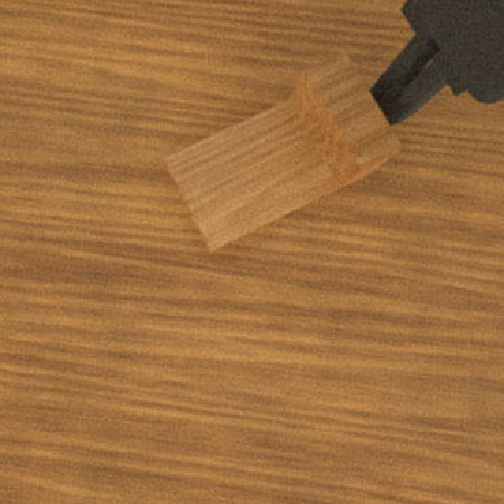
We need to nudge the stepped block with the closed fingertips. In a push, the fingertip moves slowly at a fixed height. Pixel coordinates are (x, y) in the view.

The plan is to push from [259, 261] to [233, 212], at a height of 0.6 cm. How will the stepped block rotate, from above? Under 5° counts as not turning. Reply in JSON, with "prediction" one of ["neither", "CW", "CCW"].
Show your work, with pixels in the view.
In the view, it goes mostly up.
The center of mass is at [300, 146]. Projected to the push's height, it's at [296, 152].
The push's line passes left of the center of mass.
Pushing up, left of the center of mass, turns it clockwise.
Answer: {"prediction": "CW"}
